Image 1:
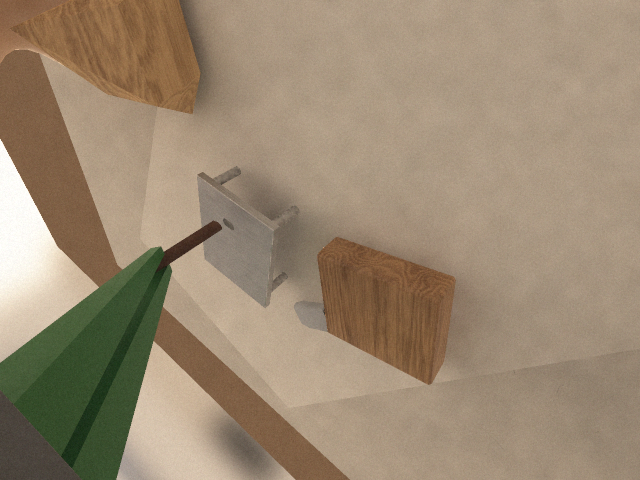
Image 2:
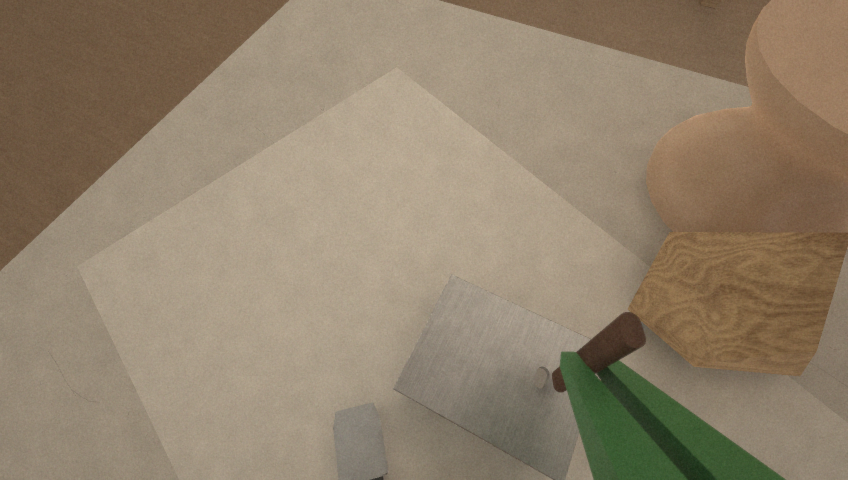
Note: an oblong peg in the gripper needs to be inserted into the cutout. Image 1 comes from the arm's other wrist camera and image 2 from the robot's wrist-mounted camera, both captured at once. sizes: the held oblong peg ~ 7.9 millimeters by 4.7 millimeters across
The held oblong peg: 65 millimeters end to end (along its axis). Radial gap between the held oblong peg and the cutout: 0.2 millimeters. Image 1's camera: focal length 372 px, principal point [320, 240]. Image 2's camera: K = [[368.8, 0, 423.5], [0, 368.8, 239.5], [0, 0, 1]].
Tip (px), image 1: [217, 225]
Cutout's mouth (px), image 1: [228, 224]
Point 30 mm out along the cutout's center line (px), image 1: [181, 255]
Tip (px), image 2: [559, 381]
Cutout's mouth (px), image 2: [541, 377]
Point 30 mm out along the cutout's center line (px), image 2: [565, 367]
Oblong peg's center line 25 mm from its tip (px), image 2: [578, 367]
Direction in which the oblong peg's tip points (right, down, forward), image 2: [0.07, 0.50, 0.86]
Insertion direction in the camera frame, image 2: [0.03, 0.44, 0.90]
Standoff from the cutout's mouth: 7.4 mm
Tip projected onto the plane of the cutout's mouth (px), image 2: [553, 383]
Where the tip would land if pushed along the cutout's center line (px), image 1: [228, 218]
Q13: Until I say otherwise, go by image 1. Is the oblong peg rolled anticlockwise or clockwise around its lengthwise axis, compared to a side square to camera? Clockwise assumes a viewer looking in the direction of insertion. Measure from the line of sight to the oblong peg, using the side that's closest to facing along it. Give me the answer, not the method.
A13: Clockwise
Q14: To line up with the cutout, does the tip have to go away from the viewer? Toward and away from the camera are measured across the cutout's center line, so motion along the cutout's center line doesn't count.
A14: Yes
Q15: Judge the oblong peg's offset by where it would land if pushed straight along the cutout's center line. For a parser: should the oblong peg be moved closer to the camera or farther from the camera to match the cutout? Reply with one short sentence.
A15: It should be moved farther from the camera.
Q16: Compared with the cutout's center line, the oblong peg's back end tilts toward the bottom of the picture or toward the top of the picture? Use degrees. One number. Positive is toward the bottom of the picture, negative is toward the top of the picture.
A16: +0.2
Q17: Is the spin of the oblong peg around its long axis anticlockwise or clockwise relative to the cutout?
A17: Anticlockwise
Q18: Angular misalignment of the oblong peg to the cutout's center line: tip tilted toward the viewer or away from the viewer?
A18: Toward
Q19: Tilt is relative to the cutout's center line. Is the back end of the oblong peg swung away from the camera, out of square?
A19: Yes
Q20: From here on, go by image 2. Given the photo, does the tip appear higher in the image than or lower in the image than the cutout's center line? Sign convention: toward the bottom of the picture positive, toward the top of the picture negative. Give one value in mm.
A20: +3.3
